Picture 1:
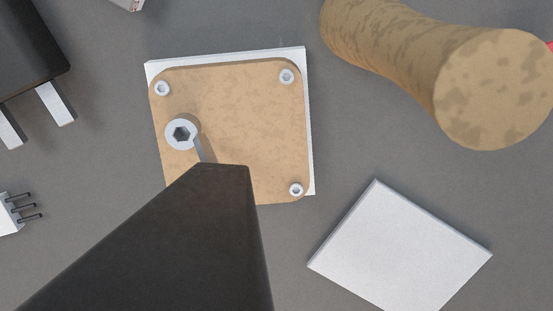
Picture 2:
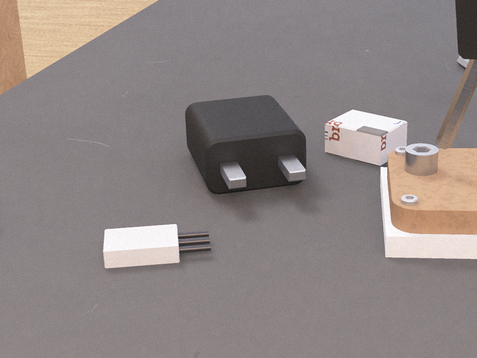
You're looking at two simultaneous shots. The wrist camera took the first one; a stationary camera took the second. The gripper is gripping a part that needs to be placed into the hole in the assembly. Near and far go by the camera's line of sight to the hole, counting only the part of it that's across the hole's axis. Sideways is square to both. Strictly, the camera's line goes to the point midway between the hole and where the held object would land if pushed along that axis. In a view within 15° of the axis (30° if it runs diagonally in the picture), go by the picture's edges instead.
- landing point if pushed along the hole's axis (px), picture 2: [441, 151]
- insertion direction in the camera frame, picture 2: [0.04, 0.92, 0.39]
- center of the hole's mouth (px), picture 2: [421, 149]

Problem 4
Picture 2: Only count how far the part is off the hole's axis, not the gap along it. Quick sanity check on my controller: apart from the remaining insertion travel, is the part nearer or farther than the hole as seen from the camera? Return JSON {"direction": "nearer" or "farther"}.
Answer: {"direction": "nearer"}

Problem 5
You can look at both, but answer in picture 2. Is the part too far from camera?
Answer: No
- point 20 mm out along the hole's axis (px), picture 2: [424, 93]
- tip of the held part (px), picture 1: [200, 139]
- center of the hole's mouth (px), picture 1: [181, 134]
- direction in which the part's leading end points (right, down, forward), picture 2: [-0.25, 0.82, 0.52]

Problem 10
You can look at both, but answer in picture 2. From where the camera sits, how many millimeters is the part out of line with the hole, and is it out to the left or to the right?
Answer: 7 mm, to the right
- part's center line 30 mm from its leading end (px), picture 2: [475, 68]
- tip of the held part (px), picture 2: [442, 145]

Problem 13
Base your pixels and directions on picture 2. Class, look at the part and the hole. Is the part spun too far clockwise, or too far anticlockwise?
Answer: clockwise
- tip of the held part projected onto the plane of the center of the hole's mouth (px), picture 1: [201, 137]

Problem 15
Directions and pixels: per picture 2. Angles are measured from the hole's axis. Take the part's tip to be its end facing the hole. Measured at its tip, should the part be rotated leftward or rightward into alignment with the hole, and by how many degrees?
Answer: Rightward, 18°

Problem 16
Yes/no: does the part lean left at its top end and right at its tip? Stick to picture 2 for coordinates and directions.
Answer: no
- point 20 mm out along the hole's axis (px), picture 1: [168, 155]

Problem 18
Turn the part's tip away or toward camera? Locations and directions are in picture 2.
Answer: toward

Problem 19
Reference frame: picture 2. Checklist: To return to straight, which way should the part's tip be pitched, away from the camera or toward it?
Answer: The tip should be pitched 6° toward the camera.
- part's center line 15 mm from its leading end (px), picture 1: [208, 158]

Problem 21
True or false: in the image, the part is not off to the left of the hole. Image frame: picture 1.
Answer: True

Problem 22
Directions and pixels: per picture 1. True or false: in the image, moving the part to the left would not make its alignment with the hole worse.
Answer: True
